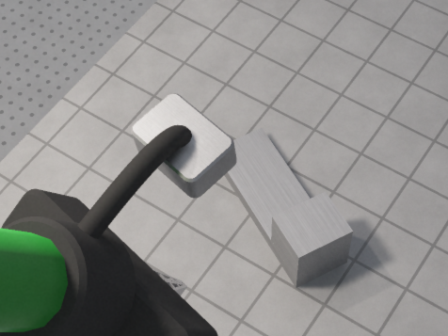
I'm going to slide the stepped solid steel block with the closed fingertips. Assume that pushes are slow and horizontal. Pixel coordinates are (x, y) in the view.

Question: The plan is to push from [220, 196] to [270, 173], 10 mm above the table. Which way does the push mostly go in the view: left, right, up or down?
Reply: right

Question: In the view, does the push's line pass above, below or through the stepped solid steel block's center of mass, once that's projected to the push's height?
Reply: Above it

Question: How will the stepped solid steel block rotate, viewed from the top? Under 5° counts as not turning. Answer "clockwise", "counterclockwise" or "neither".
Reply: clockwise
